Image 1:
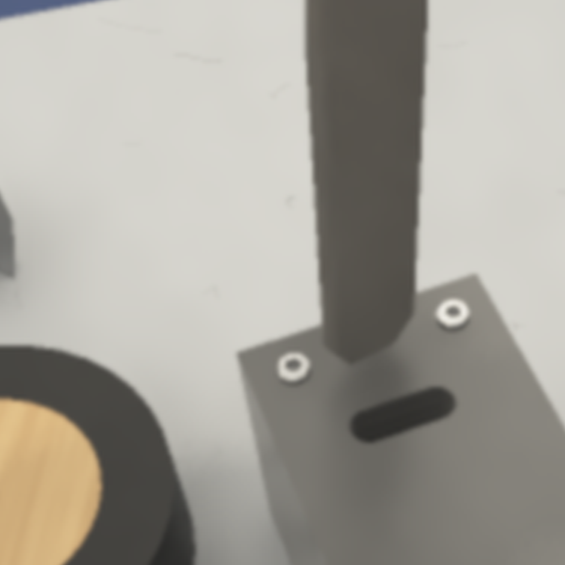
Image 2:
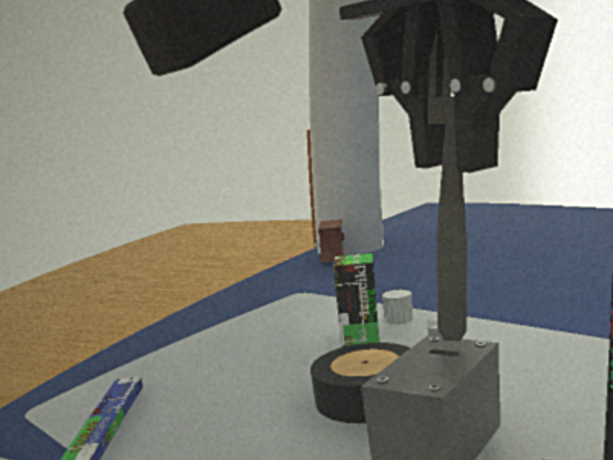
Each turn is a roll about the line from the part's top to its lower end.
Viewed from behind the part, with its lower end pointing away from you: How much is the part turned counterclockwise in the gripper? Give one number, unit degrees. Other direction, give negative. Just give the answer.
31
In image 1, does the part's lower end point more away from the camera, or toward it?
away
